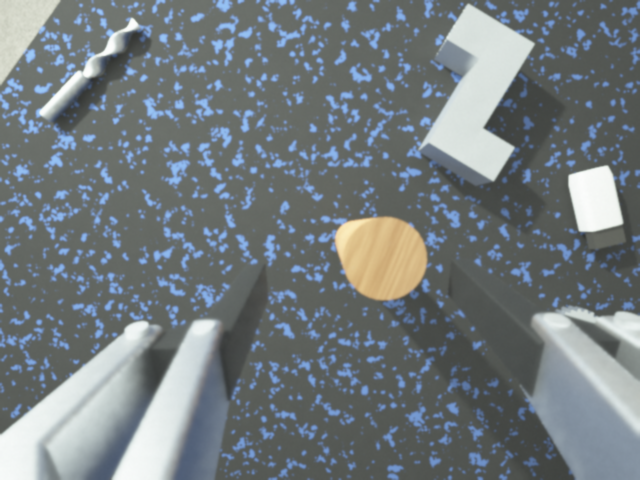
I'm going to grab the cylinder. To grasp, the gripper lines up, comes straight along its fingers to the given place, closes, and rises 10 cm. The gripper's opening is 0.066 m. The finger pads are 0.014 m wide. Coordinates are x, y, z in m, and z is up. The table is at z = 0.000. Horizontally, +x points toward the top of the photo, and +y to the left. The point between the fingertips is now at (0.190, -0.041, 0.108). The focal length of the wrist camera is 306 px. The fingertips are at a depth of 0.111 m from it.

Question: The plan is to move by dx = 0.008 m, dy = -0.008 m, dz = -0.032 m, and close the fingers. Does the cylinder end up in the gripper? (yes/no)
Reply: yes

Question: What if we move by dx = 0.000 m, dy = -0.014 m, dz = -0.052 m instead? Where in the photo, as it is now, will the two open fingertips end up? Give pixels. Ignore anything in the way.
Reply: (312, 263) and (437, 260)

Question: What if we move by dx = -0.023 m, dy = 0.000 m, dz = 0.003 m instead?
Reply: (265, 347) and (451, 344)
